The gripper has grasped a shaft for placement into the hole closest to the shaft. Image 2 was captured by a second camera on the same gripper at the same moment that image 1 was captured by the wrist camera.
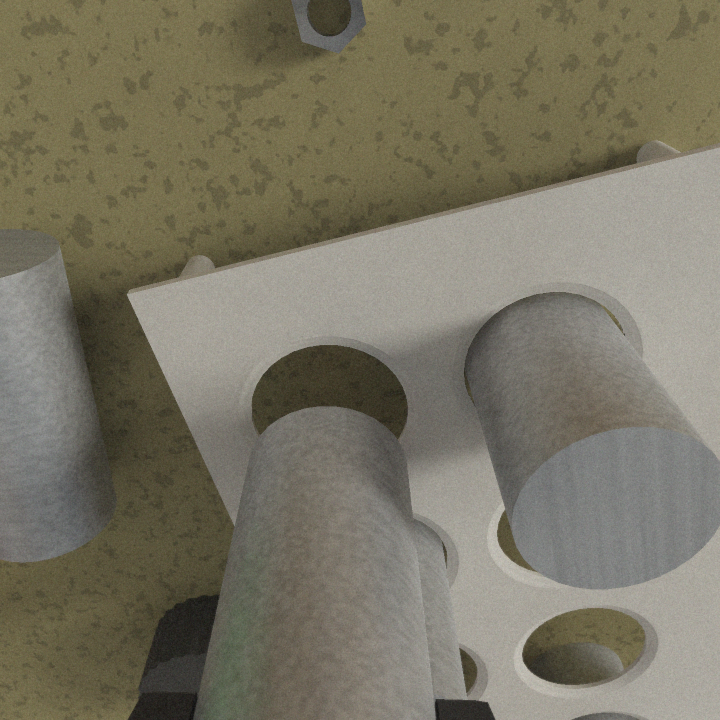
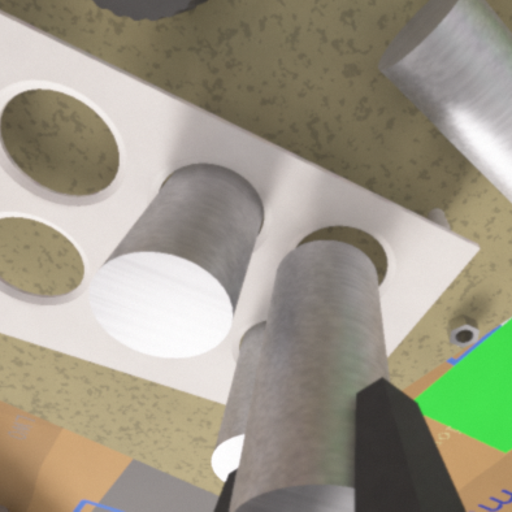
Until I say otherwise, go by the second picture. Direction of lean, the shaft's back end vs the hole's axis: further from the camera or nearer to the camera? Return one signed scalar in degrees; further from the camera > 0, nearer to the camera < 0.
0
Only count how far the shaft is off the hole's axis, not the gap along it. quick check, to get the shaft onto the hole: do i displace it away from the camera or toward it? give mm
away from the camera, 3 mm
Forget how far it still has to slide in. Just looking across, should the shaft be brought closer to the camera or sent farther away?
farther away
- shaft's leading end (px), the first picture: (328, 472)
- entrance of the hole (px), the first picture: (329, 417)
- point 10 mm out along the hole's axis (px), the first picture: (327, 454)
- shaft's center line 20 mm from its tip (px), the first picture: (323, 569)
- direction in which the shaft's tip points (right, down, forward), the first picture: [-0.01, -0.49, 0.87]
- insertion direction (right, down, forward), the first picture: [-0.01, -0.49, 0.87]
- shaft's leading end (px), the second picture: (326, 282)
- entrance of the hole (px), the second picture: (339, 269)
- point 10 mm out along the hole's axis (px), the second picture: (339, 294)
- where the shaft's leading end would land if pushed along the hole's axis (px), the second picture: (327, 260)
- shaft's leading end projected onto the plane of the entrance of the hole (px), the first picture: (329, 438)
